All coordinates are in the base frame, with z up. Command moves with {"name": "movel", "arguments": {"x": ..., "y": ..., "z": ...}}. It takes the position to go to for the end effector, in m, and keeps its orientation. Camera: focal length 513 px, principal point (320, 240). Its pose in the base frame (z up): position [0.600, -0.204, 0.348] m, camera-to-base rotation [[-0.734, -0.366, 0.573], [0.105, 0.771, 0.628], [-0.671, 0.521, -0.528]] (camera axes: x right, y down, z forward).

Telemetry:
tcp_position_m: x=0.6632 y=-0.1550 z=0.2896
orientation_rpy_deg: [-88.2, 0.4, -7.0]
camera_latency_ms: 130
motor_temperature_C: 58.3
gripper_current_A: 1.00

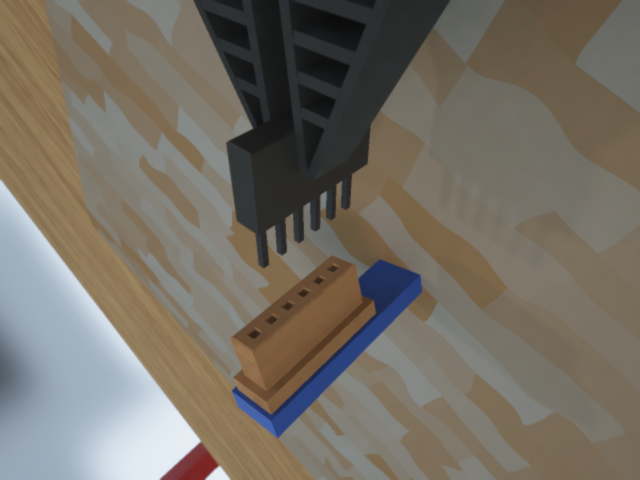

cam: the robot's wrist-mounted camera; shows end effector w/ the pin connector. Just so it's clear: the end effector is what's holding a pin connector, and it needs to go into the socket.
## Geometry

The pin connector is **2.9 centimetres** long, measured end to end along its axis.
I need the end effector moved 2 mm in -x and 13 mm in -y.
{"name": "movel", "arguments": {"x": 0.6612, "y": -0.1680, "z": 0.2896}}
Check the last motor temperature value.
58.3 C
